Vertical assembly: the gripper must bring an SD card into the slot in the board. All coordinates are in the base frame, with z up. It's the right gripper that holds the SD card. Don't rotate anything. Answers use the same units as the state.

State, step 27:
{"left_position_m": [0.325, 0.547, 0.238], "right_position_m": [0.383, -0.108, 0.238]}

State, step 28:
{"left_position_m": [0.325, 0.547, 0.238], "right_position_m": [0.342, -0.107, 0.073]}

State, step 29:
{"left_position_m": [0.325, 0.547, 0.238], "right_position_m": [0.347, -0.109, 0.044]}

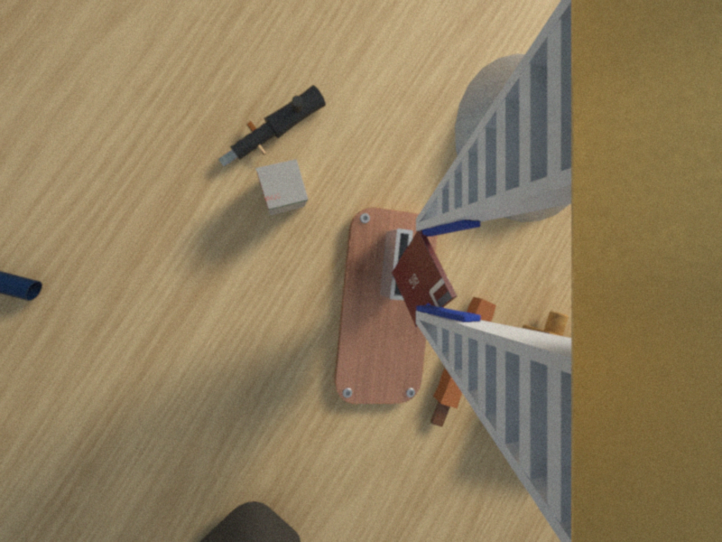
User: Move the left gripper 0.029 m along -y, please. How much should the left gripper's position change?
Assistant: [0.000, -0.029, 0.000]
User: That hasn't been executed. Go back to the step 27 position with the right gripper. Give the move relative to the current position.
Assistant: [0.036, 0.001, 0.194]
